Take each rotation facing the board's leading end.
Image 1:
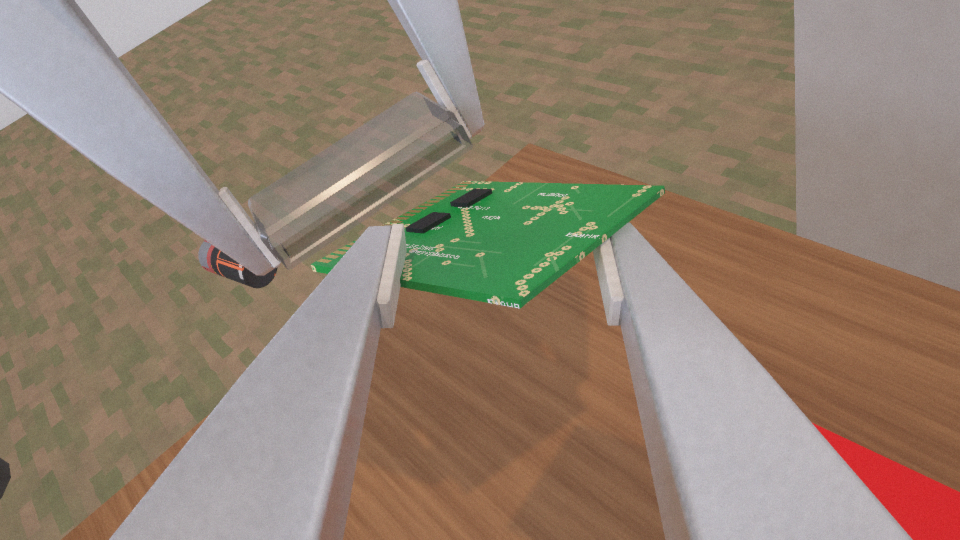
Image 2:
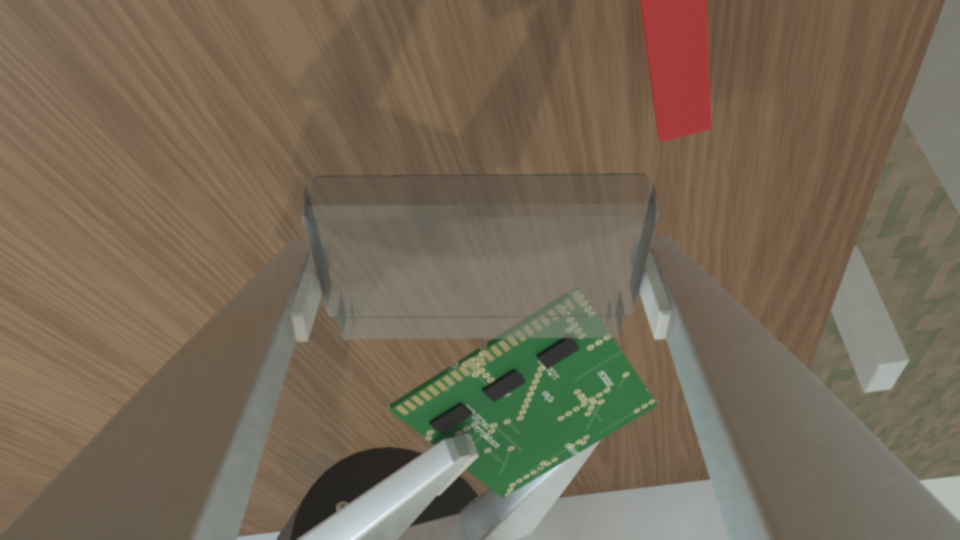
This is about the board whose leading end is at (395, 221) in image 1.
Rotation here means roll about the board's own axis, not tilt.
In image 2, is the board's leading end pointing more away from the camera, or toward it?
Toward
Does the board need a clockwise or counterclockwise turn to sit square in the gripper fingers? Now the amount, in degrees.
17° counterclockwise
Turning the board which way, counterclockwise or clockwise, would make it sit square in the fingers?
Counterclockwise
